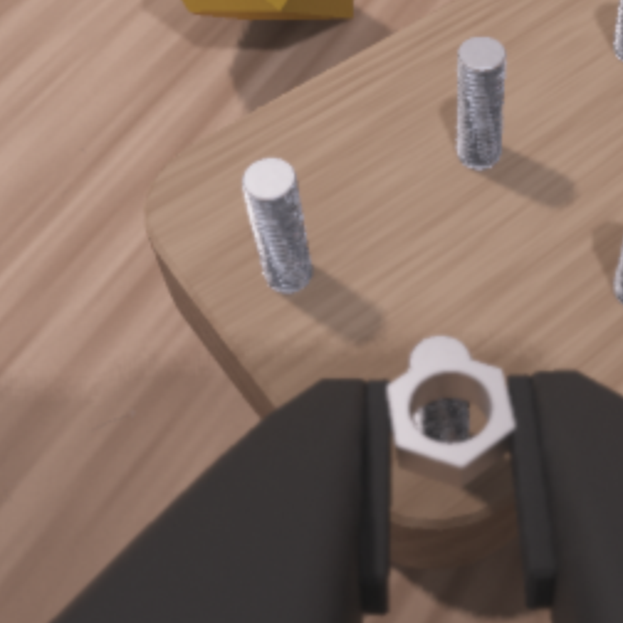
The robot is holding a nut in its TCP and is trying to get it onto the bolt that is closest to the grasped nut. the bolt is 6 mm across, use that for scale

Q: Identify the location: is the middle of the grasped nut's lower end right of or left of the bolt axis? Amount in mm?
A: right, 0.9 mm

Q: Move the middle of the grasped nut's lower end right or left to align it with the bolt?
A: left

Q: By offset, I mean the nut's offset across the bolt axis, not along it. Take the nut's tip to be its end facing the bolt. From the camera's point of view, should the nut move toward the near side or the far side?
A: Toward the far side.

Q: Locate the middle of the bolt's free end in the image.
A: (440, 361)

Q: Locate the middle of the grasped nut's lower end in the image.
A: (449, 432)

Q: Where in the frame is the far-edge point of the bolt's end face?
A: (440, 334)

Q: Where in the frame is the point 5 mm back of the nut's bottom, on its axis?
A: (450, 407)

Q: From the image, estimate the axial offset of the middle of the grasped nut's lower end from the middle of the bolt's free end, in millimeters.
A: 1.4 mm

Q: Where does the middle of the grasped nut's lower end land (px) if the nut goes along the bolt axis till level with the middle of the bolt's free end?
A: (449, 439)
